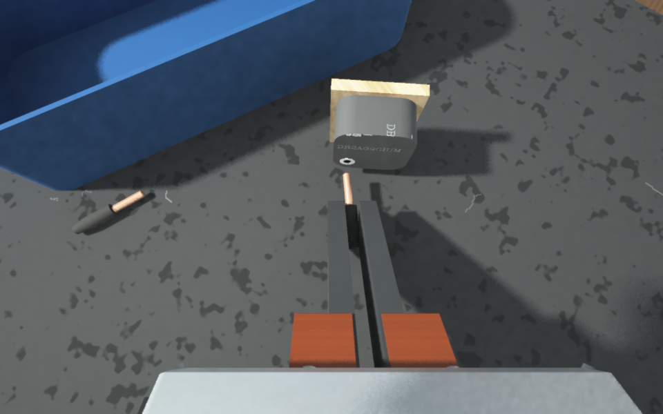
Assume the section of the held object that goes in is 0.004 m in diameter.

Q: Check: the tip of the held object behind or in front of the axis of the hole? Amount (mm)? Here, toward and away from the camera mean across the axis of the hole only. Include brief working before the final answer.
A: Tip at (346, 173), hole at (347, 161)
Gap along the axis ≈ 5.6 mm
Pushed straight in, it lands at (347, 163)
Its miss has a component of 2.4 px away from the viewer
Scale that way ≈ 0.74 px/mm
Offset = 2.4 / 0.74 = 3.2 mm
So: Behind, 3.2 mm

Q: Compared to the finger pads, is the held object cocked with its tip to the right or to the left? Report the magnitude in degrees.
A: Left, 4°

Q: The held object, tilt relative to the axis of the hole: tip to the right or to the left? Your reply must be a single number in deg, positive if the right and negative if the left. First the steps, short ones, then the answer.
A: Tip at (346, 173)
30 mm back along its center line: (351, 229)
If it were straight, that would be at (343, 229)
The difference has a component of 8.5 px to the right
At about 1.97 px/mm, that's 8.5 / 1.97 = 4.3 mm
Its back end leans asin(4.3 / 30) = 8° that way, so its tip points to the left
So: -8
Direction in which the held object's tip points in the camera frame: [-0.07, -0.96, 0.25]
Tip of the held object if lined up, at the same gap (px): (346, 171)
